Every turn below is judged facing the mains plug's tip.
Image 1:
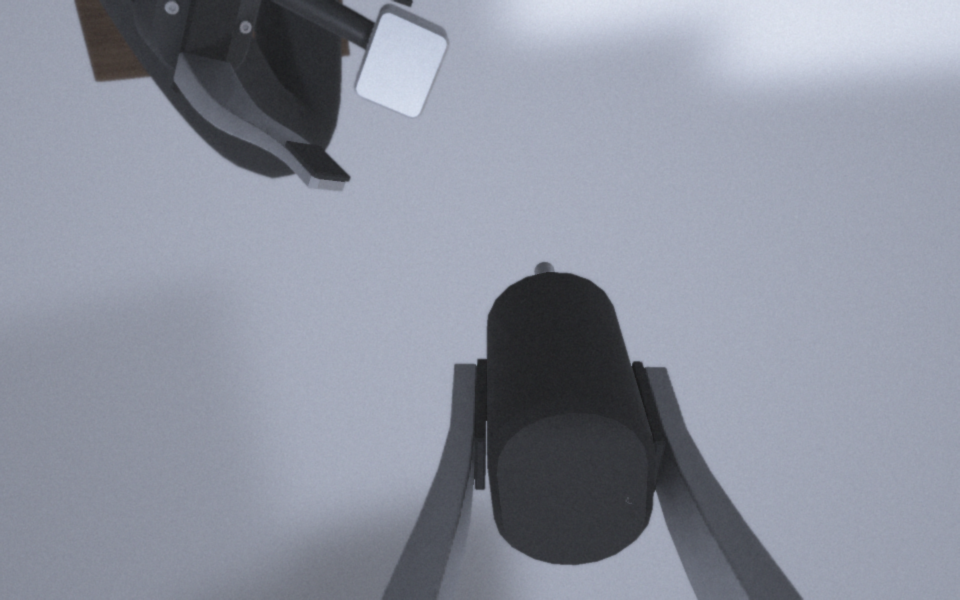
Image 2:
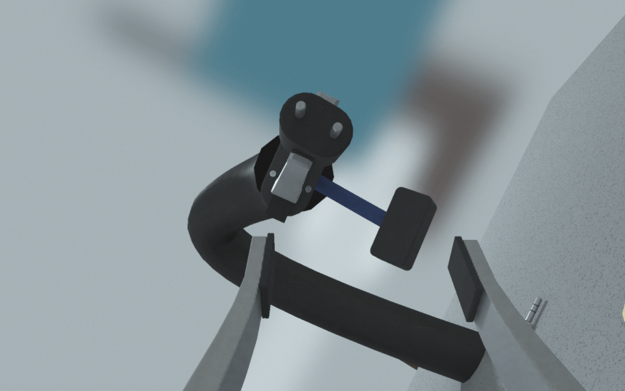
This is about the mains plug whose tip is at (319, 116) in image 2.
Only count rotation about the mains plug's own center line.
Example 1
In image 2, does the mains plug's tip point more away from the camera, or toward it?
toward
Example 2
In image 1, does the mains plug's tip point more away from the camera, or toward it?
away
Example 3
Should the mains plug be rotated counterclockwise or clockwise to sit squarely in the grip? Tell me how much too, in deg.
counterclockwise, 6 deg
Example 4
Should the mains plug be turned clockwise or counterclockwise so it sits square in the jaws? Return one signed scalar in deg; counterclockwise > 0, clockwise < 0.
6
